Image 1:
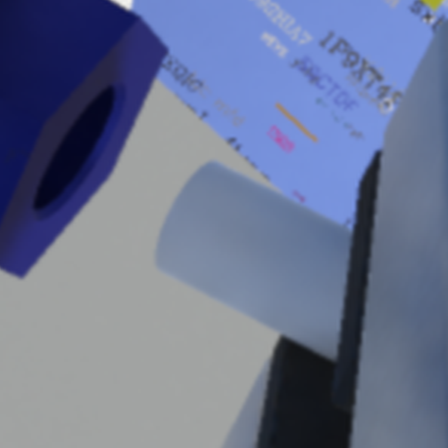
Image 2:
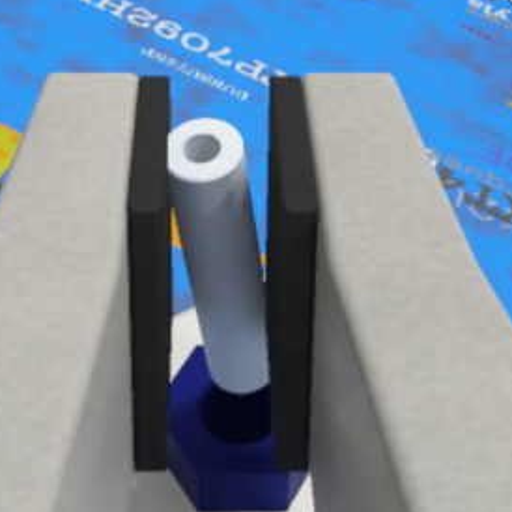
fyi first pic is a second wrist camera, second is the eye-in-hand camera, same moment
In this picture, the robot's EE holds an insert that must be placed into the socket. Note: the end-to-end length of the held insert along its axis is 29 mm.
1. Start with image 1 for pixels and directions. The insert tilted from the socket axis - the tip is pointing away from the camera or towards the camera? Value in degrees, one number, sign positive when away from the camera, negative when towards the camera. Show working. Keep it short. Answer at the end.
If it were straight, the insert would be seen about 78° from end-on
It's seen about 71° from end-on
Its rear end leans 78 - 71 = 7° towards the camera, so its tip points away from the camera
Answer: 7
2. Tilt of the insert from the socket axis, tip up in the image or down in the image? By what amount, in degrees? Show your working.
Tip at [188, 216]
10 mm back along its center line: [363, 305]
If it were straight, that would be at [360, 321]
The difference has a component of 15.5 px up in the image
At about 20.57 px/mm, that's 15.5 / 20.57 = 0.8 mm
Its rear end leans asin(0.8 / 10) = 5° that way, so its tip points down in the image
Answer: 5 degrees down
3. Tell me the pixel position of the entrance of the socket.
[80, 151]
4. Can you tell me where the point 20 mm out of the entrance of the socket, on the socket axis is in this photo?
[422, 360]
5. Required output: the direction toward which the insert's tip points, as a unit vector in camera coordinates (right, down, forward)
[-0.88, -0.43, 0.21]
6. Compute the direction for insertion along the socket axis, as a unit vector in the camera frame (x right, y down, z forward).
[-0.85, -0.51, 0.10]
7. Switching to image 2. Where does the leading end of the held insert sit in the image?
[242, 362]
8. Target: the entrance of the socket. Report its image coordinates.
[241, 406]
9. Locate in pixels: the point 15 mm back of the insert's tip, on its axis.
[223, 263]
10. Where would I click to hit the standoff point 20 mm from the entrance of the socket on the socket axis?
[245, 264]
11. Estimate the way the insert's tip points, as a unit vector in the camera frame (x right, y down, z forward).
[0.12, 0.67, 0.73]
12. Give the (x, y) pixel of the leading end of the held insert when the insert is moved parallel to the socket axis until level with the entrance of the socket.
[241, 404]
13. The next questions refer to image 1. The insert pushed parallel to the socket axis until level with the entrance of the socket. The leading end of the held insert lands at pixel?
[81, 151]
